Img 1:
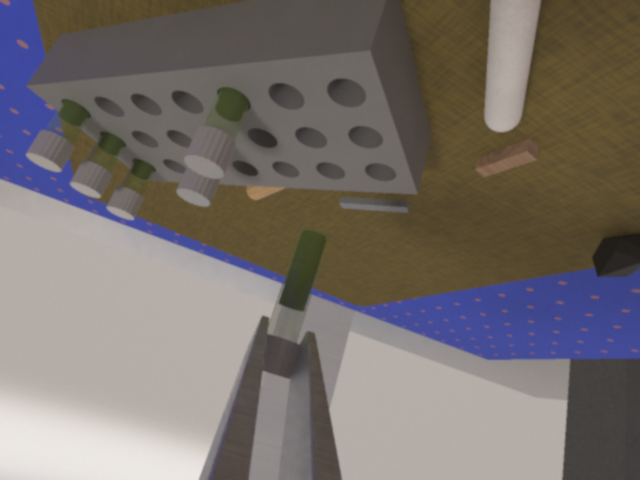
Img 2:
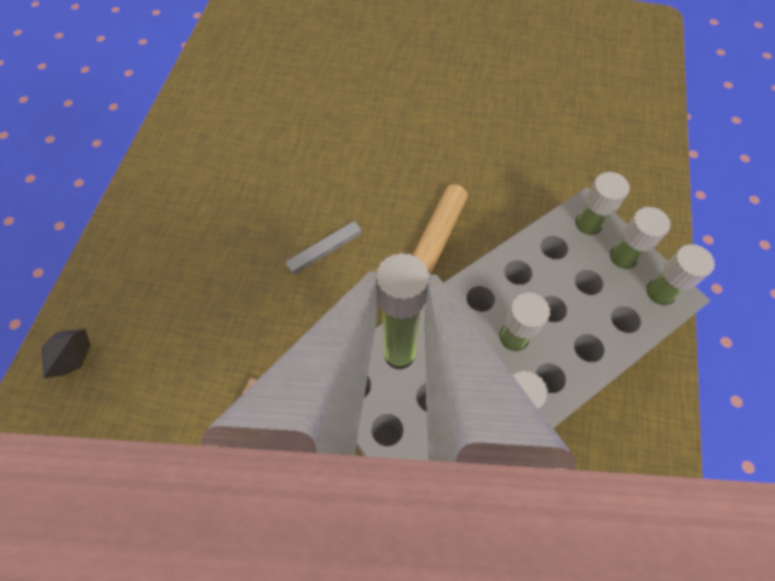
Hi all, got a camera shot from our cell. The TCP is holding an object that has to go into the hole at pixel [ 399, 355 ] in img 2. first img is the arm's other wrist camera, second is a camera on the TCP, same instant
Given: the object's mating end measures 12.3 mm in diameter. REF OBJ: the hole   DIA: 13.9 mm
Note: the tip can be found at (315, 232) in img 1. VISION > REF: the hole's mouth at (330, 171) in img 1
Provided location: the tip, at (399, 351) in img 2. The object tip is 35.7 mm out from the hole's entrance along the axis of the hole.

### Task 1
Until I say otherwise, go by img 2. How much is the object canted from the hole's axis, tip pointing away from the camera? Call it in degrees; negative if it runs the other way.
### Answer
-3.7
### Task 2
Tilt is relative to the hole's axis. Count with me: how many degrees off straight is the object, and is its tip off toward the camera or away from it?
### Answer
3.7 degrees, toward the camera.
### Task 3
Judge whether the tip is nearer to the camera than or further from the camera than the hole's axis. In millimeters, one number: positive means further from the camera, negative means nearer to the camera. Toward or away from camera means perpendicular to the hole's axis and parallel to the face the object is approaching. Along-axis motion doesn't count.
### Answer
-10.7
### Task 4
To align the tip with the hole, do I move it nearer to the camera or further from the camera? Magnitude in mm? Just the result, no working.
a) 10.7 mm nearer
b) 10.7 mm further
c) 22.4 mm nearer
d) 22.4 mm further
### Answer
b
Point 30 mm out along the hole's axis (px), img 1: (312, 228)
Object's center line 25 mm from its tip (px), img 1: (296, 291)
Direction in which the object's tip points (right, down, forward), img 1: [0.29, -0.91, 0.30]
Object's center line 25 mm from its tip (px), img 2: (400, 323)
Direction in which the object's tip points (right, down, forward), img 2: [0.01, 0.49, 0.87]
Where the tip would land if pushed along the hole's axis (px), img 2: (398, 377)
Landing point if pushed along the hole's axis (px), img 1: (337, 160)
